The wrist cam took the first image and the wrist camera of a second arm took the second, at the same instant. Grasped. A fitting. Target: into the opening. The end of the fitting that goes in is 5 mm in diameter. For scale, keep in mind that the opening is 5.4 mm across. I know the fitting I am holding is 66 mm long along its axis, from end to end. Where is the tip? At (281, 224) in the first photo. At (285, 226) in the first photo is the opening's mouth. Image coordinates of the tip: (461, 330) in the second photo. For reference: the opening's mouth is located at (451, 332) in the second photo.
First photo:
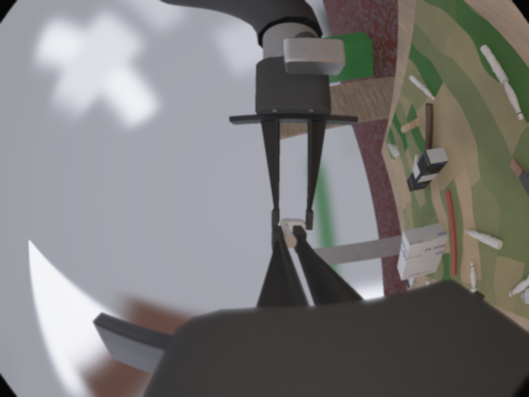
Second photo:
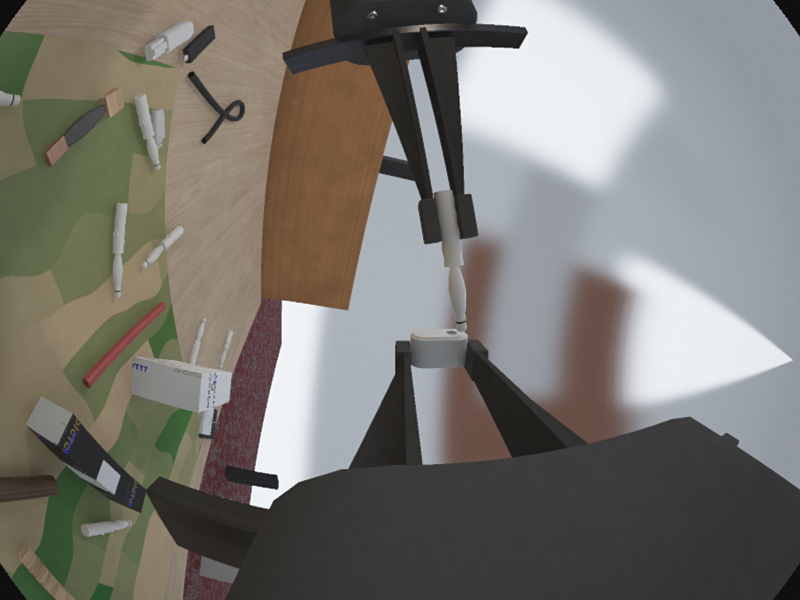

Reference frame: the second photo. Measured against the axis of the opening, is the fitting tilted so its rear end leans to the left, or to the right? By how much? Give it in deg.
Left, 10°
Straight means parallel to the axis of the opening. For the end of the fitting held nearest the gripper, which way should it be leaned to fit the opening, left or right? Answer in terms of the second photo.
right
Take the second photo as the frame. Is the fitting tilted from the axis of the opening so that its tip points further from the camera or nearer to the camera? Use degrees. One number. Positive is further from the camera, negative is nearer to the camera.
0
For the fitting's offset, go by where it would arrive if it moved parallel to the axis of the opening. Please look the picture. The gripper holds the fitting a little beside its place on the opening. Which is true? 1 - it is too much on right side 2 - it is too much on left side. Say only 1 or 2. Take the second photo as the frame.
1
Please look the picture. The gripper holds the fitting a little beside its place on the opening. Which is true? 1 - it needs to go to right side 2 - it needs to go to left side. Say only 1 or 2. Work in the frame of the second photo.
2
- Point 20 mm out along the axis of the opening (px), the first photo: (284, 229)
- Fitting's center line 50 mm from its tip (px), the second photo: (448, 225)
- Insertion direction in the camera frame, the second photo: [0.00, 0.96, 0.27]
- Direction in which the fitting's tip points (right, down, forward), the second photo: [0.16, 0.96, 0.22]
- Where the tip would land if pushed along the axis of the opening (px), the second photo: (461, 334)
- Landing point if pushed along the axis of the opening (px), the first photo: (281, 224)
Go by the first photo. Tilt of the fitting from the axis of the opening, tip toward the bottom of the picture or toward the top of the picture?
Up
